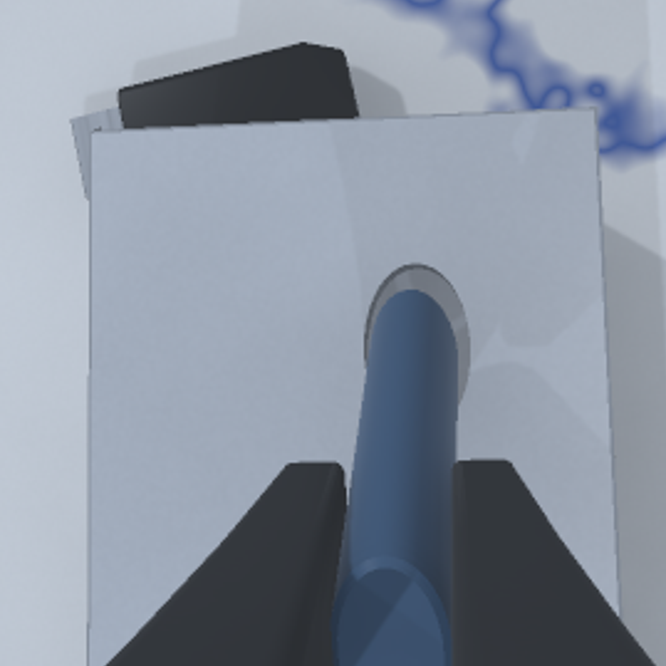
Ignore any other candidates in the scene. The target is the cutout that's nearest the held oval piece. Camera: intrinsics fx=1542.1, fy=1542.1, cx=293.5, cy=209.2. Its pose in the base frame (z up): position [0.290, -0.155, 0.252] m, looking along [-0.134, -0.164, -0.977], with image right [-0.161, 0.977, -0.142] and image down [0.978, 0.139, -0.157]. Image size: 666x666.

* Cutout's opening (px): [417, 348]
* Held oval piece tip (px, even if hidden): [414, 357]
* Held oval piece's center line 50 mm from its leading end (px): [391, 641]
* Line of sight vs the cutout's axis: 5.4 degrees
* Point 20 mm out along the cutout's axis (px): [404, 334]
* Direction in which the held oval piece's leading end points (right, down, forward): [0.11, -0.36, 0.93]
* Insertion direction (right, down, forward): [0.14, 0.16, 0.98]
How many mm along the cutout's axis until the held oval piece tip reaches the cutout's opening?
Hard to tell from nearly end-on: about 0 to 17 mm. A side view would help.
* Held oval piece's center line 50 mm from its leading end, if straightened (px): [371, 316]
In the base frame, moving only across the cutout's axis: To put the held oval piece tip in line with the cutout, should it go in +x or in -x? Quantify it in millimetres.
-x, 1.2 mm
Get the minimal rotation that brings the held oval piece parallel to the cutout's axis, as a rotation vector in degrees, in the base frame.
[6, -29, 0]
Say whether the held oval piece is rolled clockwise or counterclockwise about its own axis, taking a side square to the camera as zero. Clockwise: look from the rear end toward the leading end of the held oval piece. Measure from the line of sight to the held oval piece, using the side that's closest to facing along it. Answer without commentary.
Counterclockwise
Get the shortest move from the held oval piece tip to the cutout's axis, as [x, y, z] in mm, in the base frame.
[-1.2, -0.2, 0.0]
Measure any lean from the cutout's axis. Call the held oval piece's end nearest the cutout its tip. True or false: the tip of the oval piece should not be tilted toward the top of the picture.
True
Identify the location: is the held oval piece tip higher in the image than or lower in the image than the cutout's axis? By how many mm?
Lower, 1.2 mm
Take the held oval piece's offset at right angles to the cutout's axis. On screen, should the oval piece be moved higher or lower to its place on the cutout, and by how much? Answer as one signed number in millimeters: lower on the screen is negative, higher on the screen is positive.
+1.2 mm
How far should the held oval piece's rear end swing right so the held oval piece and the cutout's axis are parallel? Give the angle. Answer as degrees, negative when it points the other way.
-0.9
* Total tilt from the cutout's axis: 29.9 degrees
